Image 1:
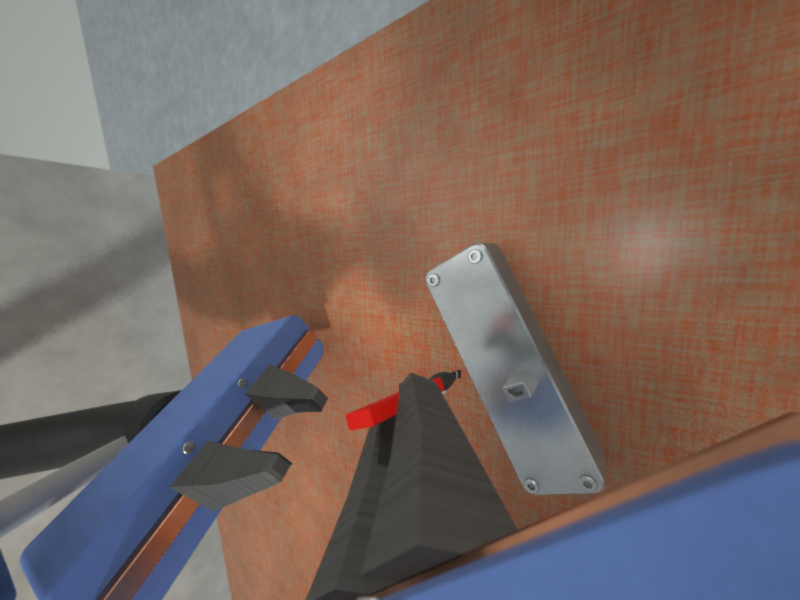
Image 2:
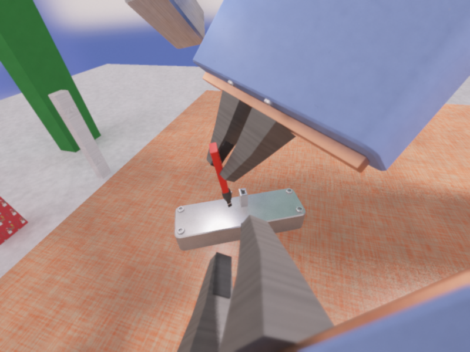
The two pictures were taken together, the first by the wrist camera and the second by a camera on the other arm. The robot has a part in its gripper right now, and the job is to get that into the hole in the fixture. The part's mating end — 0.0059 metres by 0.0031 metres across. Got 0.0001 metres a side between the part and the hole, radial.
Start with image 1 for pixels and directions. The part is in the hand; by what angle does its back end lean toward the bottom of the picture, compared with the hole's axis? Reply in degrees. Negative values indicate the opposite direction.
-7
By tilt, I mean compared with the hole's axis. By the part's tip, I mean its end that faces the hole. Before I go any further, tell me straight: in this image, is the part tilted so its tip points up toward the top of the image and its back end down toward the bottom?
No
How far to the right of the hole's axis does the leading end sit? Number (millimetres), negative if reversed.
-22.0
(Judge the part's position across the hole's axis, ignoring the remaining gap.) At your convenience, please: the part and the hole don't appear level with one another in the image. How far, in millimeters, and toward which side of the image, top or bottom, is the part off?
Toward the top, 3.7 mm
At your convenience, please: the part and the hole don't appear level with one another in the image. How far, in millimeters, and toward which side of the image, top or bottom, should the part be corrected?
Toward the bottom, 3.7 mm
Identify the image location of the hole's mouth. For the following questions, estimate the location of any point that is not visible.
x=516, y=392
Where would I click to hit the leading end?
x=456, y=374
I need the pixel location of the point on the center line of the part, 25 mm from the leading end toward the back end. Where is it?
x=419, y=391
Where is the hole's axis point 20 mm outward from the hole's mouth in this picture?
x=500, y=417
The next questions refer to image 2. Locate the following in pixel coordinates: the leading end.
x=229, y=204
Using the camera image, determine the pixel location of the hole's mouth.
x=243, y=191
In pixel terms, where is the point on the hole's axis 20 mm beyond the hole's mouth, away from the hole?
x=242, y=173
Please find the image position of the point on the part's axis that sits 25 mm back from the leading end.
x=222, y=180
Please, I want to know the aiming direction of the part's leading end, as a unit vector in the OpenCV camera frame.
[0.17, 0.73, 0.66]
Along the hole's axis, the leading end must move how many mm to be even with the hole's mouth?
6.1 mm
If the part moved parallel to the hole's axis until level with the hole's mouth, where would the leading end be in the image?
x=230, y=209
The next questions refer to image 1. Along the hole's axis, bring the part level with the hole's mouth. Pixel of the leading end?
x=462, y=369
